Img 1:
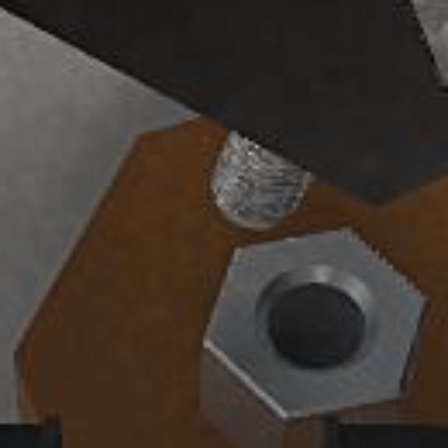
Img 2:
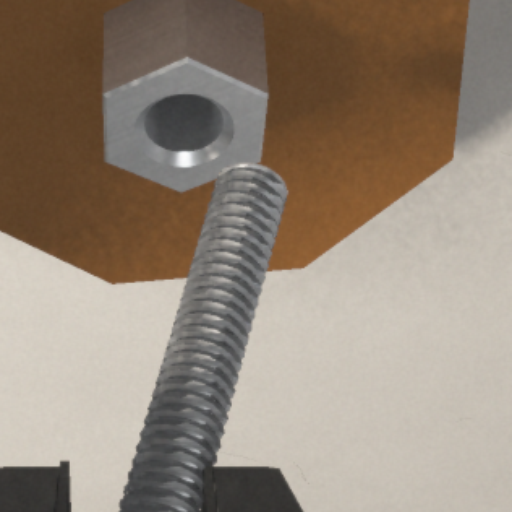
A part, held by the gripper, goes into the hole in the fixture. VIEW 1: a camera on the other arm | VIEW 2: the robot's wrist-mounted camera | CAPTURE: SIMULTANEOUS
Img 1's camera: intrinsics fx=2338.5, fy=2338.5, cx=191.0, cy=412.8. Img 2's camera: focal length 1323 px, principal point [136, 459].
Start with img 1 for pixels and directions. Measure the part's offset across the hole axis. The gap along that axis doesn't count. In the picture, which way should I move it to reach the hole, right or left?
right
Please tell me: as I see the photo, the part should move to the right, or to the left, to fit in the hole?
To the right
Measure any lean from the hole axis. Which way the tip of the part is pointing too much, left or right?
It points too much to the left.
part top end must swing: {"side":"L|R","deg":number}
{"side":"L","deg":9}
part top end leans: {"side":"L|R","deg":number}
{"side":"R","deg":9}
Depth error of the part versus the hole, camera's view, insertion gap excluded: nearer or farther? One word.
farther
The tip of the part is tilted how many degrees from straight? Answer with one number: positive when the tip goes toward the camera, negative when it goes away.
-13°
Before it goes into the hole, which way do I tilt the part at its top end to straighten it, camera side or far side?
Far side
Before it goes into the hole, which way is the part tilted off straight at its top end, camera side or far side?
Camera side
